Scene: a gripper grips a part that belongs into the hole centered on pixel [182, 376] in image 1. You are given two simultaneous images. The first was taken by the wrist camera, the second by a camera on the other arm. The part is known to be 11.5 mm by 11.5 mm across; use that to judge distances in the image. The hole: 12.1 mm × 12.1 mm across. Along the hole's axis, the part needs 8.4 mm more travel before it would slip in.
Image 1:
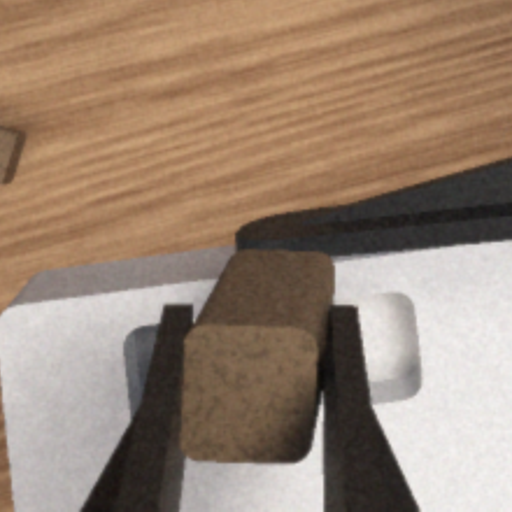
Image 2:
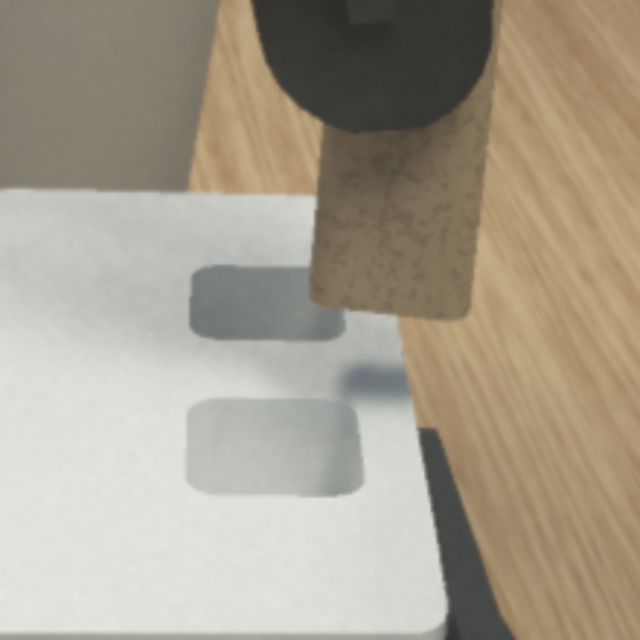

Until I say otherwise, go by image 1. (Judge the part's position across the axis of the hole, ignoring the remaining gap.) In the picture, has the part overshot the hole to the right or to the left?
It has overshot to the right.
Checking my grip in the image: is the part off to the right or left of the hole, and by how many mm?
Right, 8 mm
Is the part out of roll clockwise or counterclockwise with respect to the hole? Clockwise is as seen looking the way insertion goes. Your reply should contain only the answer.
Clockwise
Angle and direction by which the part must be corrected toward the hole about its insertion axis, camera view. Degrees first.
9° counterclockwise
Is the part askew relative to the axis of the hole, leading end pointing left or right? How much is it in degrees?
Right, 3°
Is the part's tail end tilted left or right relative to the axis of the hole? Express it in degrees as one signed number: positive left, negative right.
+3
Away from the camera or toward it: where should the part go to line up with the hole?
Away from it
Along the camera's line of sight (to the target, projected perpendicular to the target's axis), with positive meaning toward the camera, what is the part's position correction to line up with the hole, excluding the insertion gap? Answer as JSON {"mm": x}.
{"mm": -12}
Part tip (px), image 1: (279, 305)
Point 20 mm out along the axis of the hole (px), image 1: (160, 439)
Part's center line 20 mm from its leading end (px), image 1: (260, 357)
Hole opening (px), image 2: (266, 301)
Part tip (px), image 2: (392, 279)
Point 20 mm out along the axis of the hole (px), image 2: (279, 65)
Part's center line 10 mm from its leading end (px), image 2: (404, 149)
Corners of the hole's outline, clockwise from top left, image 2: (190, 264), (338, 267), (348, 342), (188, 339)
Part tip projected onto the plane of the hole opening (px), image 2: (384, 383)
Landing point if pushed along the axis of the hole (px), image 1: (282, 285)
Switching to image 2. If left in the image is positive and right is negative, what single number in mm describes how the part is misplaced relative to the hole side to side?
-9 mm
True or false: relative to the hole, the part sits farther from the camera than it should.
False
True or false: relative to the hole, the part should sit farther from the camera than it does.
True
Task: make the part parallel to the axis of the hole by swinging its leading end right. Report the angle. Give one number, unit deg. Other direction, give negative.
+1
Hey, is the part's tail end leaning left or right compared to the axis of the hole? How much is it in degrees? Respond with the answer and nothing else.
Right, 1°
